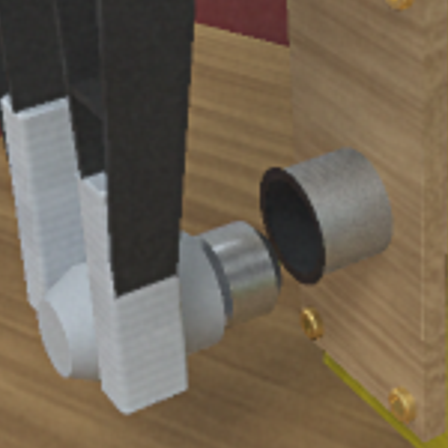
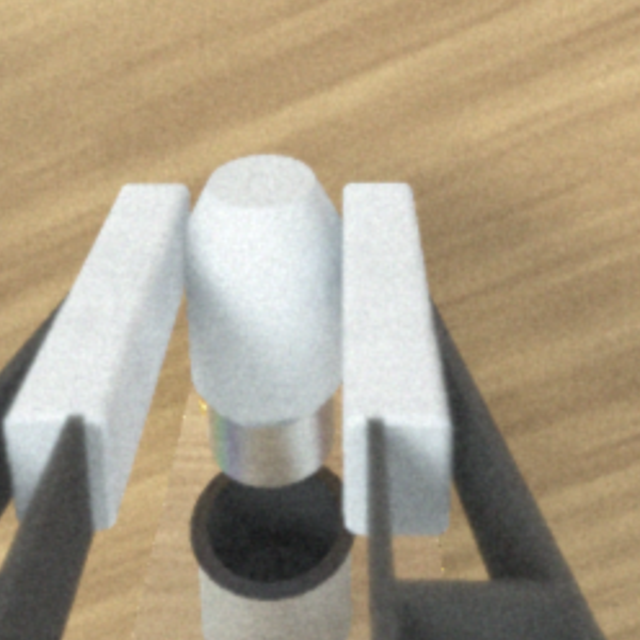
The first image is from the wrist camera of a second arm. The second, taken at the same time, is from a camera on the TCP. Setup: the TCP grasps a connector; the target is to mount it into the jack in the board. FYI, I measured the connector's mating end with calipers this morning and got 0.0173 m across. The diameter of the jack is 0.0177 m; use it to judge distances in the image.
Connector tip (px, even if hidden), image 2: (272, 448)
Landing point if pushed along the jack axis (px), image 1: (293, 251)
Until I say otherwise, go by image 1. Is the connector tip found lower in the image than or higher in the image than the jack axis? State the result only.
Lower
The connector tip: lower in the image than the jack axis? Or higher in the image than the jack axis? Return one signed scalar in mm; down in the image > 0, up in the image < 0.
+4.4
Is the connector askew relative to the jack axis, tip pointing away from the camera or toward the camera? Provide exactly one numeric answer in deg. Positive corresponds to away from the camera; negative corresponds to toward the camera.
+0.7
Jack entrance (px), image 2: (273, 519)
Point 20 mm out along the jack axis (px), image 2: (268, 389)
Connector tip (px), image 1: (264, 263)
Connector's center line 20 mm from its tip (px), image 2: (267, 322)
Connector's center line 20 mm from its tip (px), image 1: (164, 298)
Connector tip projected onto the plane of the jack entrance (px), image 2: (274, 486)
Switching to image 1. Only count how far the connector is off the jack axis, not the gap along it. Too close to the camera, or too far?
Too far.
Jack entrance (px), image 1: (291, 226)
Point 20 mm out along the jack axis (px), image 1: (193, 262)
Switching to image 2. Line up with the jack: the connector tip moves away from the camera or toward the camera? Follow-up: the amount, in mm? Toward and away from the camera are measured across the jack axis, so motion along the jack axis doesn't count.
5.2 mm toward
